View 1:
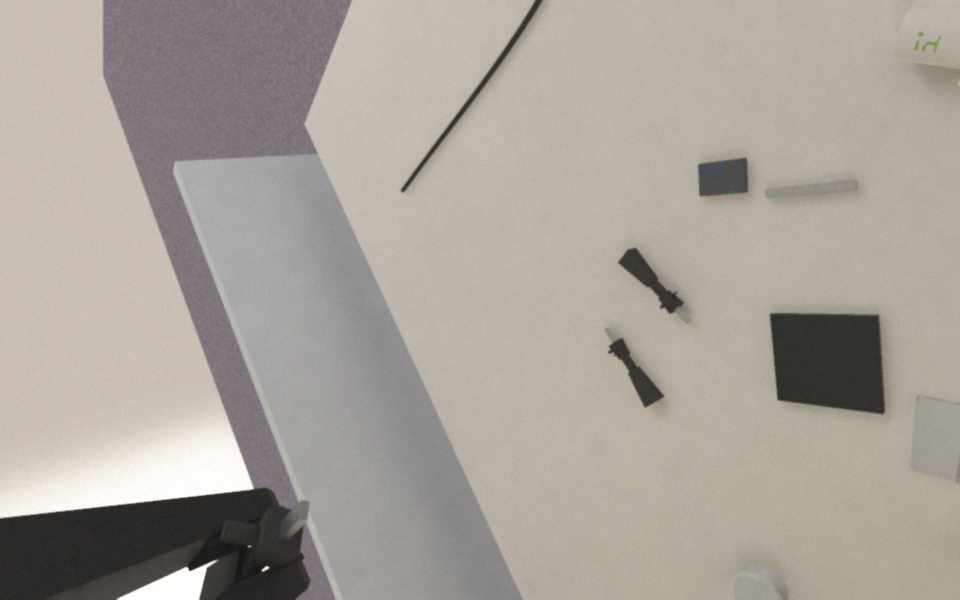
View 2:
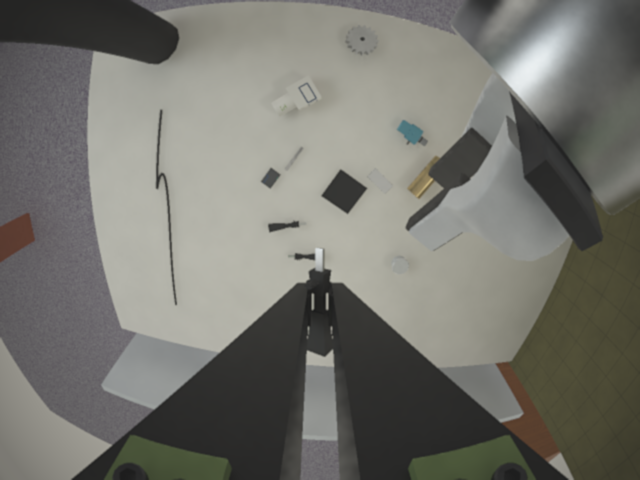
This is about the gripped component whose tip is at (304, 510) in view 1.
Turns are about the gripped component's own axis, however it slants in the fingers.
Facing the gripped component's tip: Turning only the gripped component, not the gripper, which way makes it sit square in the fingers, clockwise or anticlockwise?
anticlockwise
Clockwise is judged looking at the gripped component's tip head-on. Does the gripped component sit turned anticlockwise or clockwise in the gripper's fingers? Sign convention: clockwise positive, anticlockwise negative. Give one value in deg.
32
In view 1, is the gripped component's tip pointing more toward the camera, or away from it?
toward
